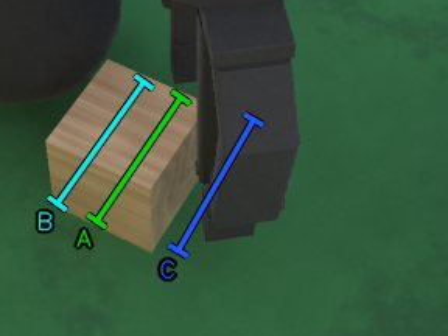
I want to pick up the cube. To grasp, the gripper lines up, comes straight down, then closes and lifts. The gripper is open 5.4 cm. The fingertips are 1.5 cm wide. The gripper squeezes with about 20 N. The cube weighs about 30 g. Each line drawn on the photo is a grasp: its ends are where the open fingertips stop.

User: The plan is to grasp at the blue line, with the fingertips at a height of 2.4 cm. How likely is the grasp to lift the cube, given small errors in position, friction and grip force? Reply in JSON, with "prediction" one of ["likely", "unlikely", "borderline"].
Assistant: {"prediction": "unlikely"}
